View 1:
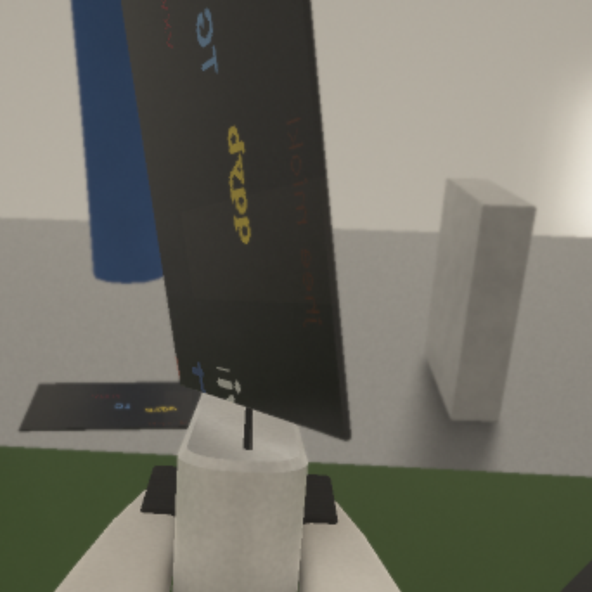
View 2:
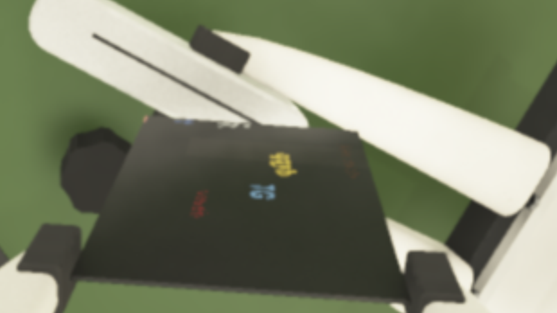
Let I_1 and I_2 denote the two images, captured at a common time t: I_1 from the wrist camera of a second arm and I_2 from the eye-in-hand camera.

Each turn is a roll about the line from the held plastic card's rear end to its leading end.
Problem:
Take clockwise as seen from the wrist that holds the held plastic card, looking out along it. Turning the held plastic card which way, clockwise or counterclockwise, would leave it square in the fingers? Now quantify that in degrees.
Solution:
0°
